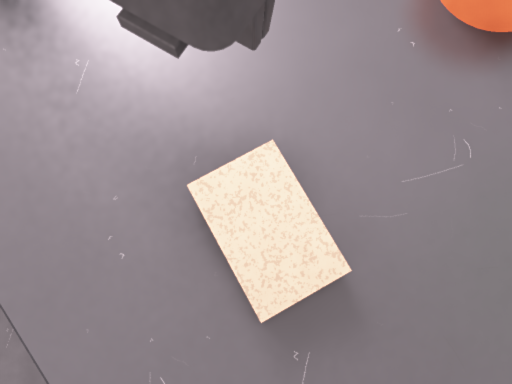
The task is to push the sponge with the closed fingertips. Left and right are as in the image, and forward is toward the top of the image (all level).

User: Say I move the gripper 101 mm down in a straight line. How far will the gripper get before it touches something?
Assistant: All the way
